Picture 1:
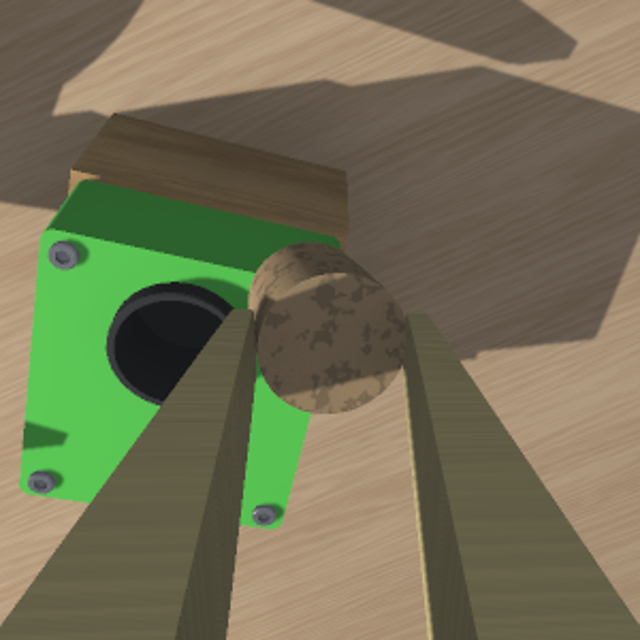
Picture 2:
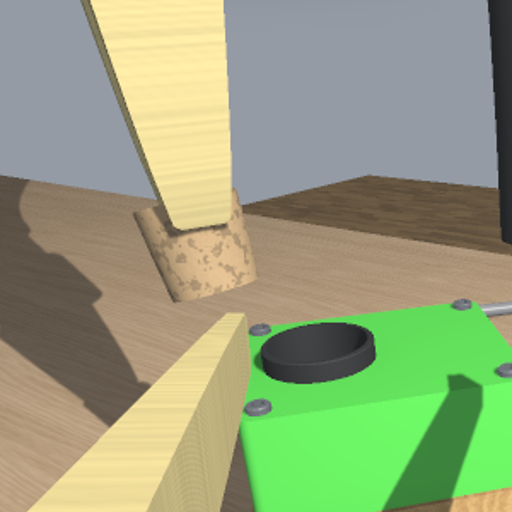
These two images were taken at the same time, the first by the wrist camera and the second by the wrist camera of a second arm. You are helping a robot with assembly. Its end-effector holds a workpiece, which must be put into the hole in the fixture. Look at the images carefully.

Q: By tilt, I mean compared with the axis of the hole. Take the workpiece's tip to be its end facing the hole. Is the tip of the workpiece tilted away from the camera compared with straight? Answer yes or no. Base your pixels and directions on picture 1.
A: yes
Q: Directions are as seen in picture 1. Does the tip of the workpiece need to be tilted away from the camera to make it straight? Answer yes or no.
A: no
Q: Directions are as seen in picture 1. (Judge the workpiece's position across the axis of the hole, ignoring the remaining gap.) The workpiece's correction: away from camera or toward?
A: Away from the camera.
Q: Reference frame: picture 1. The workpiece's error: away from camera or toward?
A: Toward the camera.
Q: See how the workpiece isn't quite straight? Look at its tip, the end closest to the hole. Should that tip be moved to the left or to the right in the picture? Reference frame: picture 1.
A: Right
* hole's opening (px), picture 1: (176, 353)
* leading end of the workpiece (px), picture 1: (308, 298)
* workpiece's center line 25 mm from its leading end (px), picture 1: (331, 340)
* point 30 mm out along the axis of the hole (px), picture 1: (156, 425)
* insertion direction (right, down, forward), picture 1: [-0.13, -0.51, 0.85]
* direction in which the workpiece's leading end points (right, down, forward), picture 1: [-0.34, -0.40, 0.85]
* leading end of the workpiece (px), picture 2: (216, 289)
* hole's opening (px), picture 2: (317, 341)
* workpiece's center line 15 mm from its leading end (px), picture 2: (199, 241)
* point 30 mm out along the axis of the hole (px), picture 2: (303, 240)
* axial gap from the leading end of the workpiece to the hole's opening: 11.3 mm
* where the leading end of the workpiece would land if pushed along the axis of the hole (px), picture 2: (223, 323)
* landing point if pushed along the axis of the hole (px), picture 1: (309, 276)
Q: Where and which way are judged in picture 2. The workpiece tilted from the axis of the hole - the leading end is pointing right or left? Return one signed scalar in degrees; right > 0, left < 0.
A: 9
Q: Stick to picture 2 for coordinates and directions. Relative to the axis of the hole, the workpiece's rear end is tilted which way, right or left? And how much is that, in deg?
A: left, 9°
